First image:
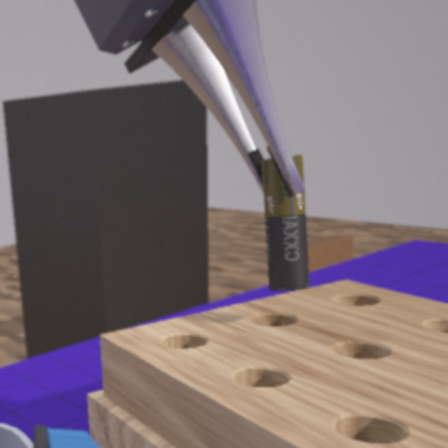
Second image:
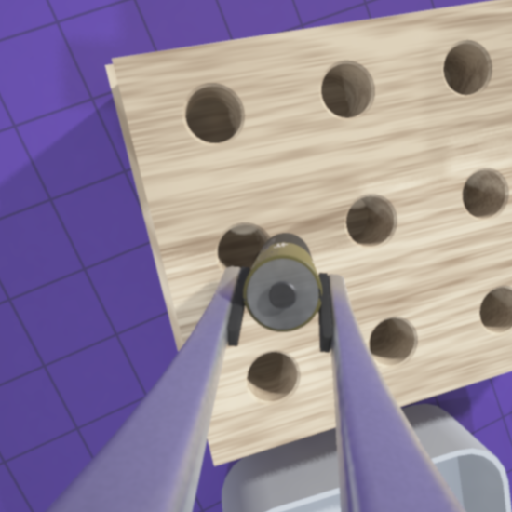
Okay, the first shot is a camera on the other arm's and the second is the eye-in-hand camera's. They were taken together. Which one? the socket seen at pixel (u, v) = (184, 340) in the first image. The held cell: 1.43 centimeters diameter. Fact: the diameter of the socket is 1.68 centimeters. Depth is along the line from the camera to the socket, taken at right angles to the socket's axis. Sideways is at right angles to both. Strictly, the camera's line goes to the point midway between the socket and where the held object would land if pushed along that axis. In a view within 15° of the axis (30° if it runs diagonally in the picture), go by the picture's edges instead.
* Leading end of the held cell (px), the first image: (289, 289)
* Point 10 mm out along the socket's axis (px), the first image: (183, 315)
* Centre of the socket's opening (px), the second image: (272, 377)
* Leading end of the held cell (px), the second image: (285, 257)
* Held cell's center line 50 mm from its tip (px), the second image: (282, 294)
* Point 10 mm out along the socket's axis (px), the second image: (278, 391)
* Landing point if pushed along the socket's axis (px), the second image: (276, 250)
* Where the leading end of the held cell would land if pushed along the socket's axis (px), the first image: (288, 326)
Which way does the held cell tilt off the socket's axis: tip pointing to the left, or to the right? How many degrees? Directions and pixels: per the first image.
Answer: Right, 4°
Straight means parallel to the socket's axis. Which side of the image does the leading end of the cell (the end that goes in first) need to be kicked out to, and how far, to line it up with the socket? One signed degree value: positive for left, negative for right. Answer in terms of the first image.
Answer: 4°
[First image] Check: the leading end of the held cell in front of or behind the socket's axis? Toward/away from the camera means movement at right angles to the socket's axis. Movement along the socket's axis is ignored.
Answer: Behind
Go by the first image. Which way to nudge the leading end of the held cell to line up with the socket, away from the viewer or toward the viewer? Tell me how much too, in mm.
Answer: Toward, 18 mm
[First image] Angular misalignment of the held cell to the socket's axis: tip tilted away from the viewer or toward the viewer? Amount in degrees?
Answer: Toward, 11°
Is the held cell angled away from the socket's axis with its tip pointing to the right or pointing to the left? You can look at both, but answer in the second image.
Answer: Right
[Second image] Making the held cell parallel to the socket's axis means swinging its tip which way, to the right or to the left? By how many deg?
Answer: Left, 9°
